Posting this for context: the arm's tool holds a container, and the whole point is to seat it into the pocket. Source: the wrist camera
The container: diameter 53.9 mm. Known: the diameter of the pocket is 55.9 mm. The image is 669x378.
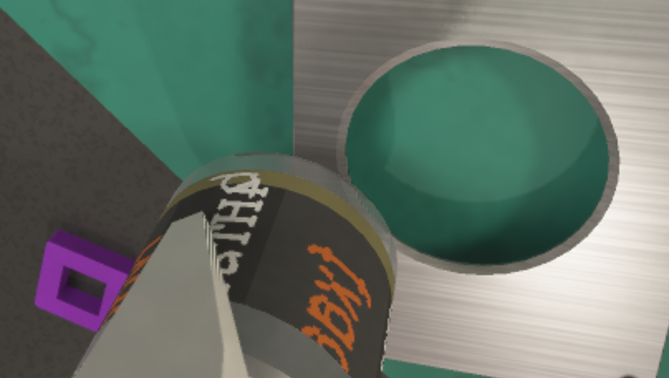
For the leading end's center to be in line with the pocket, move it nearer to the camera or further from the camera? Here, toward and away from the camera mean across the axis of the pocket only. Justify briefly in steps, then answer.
Leading end at (279,246), pocket at (471,164)
Gap along the axis ≈ 12.5 mm
Pushed straight in, it lands at (291,215)
Its miss has a component of 96.4 px further from the camera
Scale that way ≈ 3.63 px/mm
Offset = 96.4 / 3.63 = 26.6 mm
Answer: nearer
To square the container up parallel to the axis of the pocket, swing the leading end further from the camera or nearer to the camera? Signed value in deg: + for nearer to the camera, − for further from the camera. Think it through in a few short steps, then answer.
If it were straight, the container would be seen about 39° from end-on
It's seen about 41° from end-on
Its rear end leans 41 - 39 = 2° further from the camera, so its leading end points nearer to the camera
Answer: -2
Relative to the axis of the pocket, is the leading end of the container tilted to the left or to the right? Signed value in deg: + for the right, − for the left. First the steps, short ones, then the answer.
Leading end at (279,246)
30 mm back along its center line: (246,342)
If it were straight, that would be at (243,337)
The difference has a component of 3.6 px to the right
At about 5.03 px/mm, that's 3.6 / 5.03 = 0.7 mm
Its rear end leans asin(0.7 / 30) = 1° that way, so its leading end points to the left
Answer: -1
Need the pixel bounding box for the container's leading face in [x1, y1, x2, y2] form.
[176, 154, 388, 328]
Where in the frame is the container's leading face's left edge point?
(176,218)
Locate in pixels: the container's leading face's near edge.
(295,159)
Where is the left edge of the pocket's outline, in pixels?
(347,131)
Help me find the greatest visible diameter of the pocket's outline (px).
265
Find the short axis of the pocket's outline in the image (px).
219
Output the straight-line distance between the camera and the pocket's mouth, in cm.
19.3 cm
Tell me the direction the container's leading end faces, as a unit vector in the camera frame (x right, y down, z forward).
[0.25, -0.47, 0.84]
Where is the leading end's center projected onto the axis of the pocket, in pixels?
(468,195)
